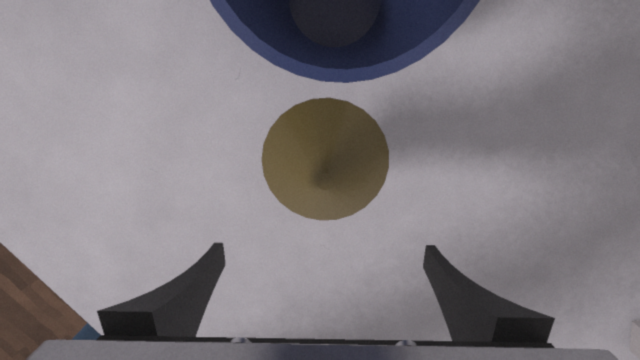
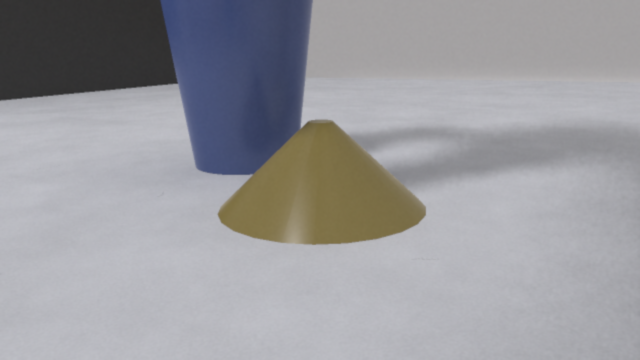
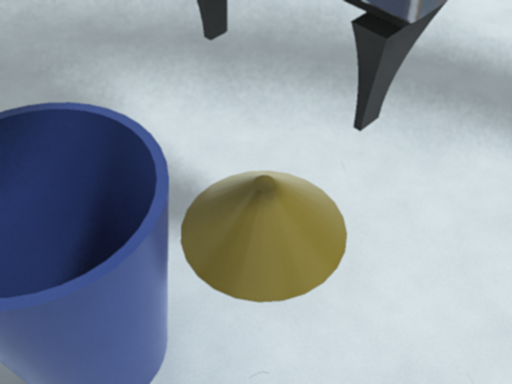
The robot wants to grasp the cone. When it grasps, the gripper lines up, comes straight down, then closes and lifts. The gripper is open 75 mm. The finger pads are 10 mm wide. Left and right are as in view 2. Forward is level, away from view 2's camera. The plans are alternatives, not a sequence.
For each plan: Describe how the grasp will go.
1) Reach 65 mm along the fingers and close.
It slips out of the fingers as they lift.
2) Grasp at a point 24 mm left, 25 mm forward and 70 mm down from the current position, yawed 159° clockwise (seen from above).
It slips out as the fingers close.
